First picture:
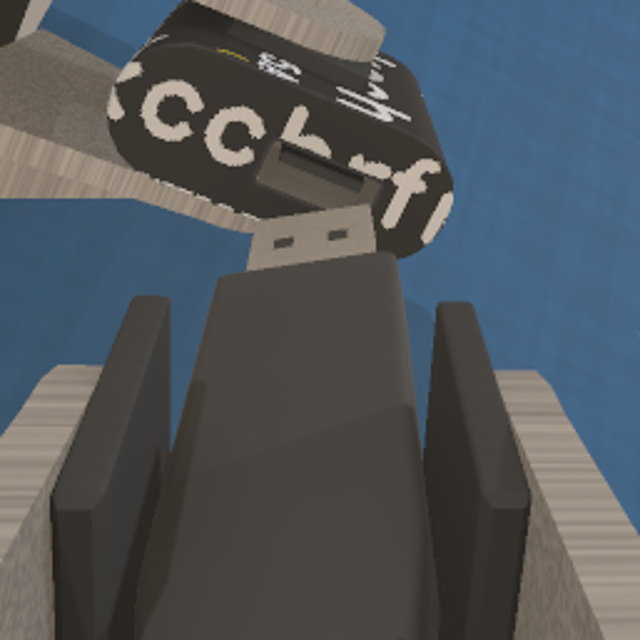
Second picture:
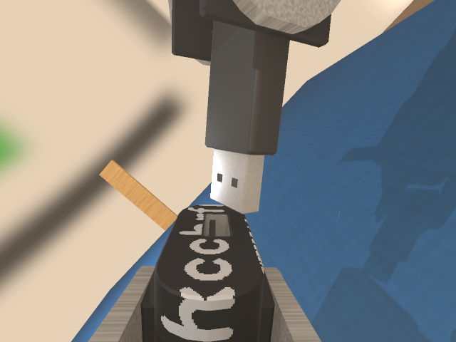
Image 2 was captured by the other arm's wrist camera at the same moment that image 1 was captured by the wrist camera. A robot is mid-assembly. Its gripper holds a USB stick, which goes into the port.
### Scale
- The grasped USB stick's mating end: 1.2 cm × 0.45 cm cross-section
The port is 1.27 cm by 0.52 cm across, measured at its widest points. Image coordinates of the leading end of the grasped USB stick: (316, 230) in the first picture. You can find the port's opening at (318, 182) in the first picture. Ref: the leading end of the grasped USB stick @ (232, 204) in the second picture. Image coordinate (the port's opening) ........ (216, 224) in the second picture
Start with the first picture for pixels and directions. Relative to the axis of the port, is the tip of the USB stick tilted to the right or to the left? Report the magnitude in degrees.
1° right

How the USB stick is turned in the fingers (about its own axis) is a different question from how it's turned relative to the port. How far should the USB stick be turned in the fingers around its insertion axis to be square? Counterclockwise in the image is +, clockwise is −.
-12°

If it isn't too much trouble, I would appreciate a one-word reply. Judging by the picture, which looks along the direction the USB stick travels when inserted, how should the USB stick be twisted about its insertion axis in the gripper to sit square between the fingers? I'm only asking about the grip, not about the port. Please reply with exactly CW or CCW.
CW

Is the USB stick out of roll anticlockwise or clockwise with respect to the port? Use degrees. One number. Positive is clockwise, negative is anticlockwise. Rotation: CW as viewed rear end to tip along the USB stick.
-34

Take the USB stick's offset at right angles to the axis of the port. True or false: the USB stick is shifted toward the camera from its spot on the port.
False

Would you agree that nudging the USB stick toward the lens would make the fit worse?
No

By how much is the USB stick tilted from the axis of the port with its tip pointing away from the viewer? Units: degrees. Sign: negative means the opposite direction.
-2

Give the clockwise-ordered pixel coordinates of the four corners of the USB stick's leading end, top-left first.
(255, 219), (369, 202), (375, 240), (263, 257)

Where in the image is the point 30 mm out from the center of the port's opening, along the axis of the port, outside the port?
(314, 348)

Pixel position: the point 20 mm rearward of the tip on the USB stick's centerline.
(308, 351)

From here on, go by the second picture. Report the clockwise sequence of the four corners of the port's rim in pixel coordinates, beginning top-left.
(205, 214), (227, 214), (230, 236), (203, 236)

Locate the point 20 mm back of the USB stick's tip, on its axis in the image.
(241, 112)

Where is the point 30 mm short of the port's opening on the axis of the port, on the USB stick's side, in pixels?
(222, 79)

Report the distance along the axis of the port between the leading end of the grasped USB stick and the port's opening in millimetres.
4.0 mm

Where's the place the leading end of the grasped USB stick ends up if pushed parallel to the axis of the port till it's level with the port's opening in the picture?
(232, 222)

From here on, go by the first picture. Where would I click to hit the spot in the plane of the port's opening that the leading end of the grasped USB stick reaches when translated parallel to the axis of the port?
(316, 213)

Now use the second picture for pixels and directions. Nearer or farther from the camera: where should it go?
nearer

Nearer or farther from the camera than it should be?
farther
